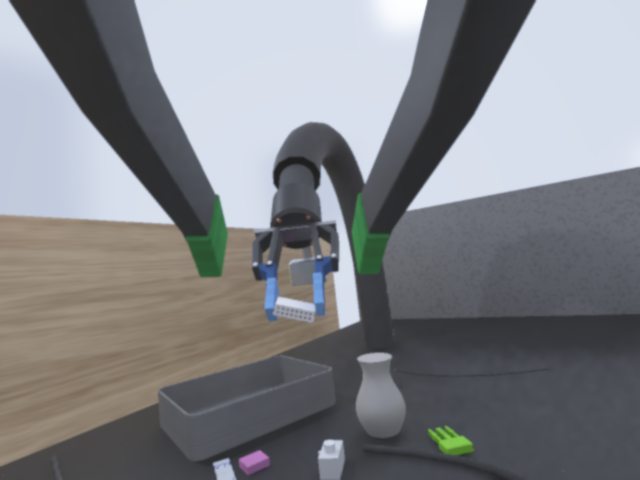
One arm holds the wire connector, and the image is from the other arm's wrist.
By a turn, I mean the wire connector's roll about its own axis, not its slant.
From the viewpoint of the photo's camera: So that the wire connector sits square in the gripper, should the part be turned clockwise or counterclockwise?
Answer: Counterclockwise
